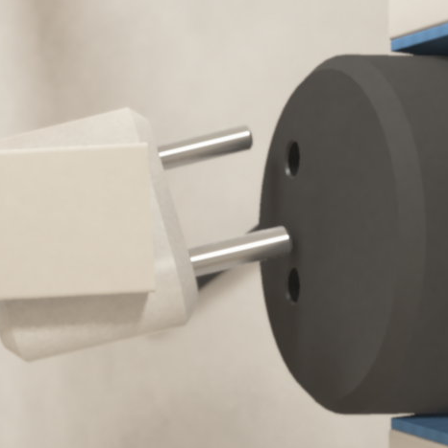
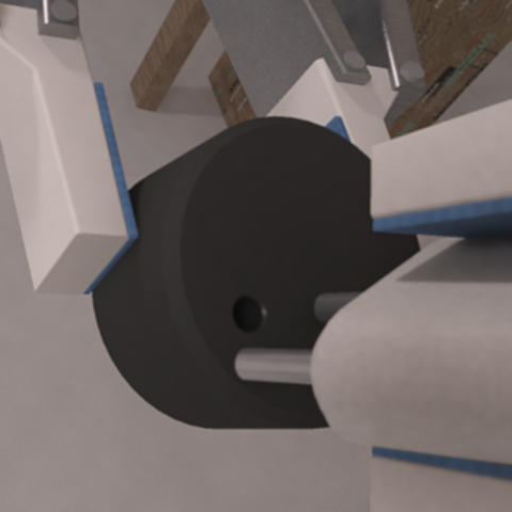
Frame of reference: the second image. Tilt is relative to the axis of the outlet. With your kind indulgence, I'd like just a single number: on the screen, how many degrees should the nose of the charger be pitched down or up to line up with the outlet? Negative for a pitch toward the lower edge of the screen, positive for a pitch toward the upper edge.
-9°
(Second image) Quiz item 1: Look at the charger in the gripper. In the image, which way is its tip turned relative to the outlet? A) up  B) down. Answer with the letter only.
A
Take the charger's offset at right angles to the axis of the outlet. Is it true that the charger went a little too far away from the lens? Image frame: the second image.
No
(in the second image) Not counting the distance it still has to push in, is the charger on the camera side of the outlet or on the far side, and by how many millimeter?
On the camera side, 6 mm.
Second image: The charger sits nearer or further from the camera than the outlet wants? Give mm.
Nearer, 6 mm.
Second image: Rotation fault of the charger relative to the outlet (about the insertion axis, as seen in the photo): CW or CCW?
CCW
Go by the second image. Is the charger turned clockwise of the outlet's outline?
No.
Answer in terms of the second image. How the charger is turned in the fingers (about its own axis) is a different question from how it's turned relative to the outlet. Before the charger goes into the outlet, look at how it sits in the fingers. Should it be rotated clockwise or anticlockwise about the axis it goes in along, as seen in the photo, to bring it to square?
It should be rotated clockwise.
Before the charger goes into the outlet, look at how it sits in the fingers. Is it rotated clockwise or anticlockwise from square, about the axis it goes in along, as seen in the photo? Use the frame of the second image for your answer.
It's rotated anticlockwise from square.
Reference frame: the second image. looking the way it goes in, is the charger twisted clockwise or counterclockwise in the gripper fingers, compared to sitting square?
counterclockwise
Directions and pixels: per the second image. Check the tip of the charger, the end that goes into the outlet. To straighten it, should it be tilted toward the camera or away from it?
Away from it
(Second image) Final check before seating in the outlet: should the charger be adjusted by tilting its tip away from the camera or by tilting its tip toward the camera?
It should be adjusted by tilting its tip 12° away from the camera.
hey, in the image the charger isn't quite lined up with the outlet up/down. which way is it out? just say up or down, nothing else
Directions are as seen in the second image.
down
